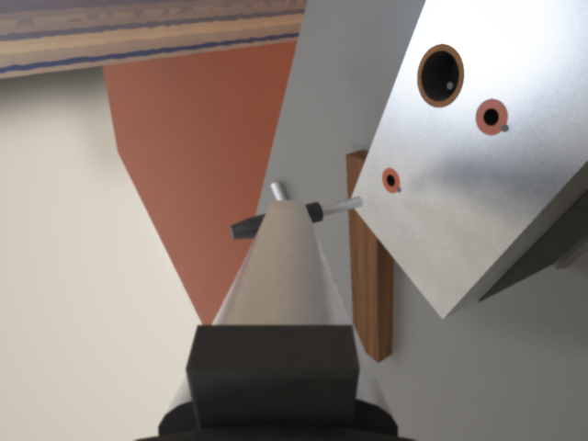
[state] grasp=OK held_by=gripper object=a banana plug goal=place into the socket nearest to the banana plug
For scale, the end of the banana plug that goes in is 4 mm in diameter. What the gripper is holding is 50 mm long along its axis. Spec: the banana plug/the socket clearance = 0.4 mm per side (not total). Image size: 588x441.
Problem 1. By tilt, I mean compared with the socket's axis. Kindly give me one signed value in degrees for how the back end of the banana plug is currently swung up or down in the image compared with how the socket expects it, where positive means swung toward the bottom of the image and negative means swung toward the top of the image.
-3°
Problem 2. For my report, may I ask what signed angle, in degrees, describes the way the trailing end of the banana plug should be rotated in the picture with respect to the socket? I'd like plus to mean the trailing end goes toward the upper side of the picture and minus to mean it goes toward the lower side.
-3°
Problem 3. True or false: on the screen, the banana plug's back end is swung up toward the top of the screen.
True
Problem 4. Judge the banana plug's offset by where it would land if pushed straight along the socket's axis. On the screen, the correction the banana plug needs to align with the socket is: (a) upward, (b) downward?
(a) upward
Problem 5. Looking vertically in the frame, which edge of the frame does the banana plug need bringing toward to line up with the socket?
The top edge
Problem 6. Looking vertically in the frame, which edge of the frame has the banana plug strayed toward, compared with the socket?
The bottom edge
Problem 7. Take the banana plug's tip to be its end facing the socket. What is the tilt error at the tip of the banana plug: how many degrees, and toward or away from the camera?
5° toward the camera
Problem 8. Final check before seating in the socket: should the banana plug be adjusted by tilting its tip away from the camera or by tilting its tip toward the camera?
It should be adjusted by tilting its tip 5° away from the camera.
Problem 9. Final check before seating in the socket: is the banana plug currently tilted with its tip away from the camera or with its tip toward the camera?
It is tilted with its tip 5° toward the camera.
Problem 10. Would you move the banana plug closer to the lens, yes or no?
Yes
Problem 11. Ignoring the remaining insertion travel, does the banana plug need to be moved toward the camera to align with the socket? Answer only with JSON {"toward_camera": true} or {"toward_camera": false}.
{"toward_camera": true}
